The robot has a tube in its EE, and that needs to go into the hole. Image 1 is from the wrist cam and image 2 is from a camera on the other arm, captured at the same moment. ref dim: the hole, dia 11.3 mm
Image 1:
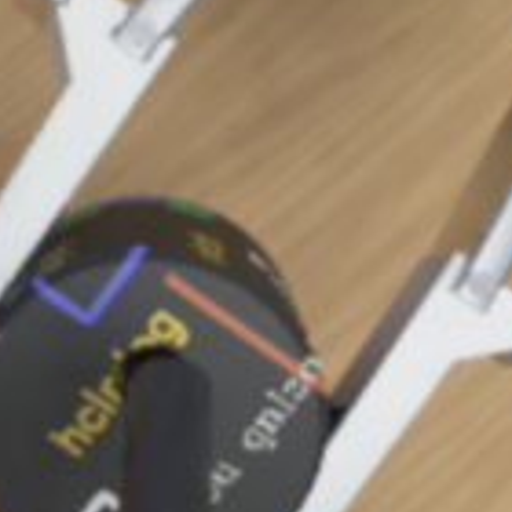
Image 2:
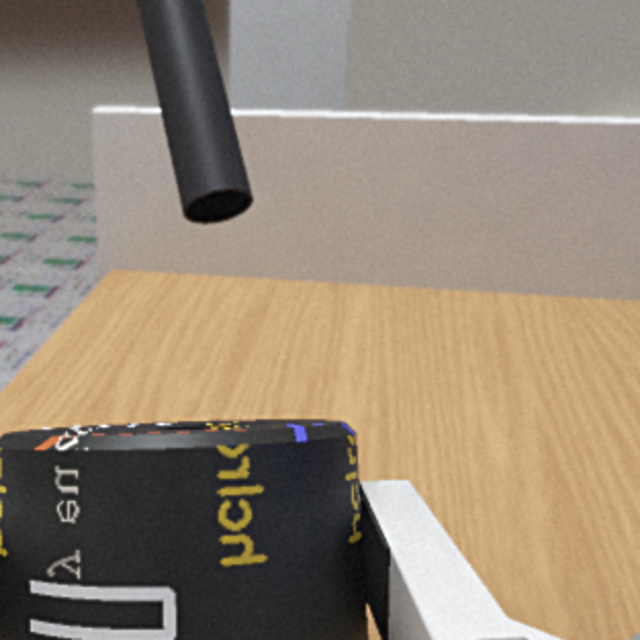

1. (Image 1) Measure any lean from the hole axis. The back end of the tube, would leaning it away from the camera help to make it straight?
No
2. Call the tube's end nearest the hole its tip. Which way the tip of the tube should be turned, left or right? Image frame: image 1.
It should be turned to the left.
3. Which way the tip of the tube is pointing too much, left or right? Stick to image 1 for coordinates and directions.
It points too much to the right.
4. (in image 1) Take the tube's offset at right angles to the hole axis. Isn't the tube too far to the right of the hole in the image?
Yes
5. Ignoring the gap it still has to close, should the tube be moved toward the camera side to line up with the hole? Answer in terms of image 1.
No
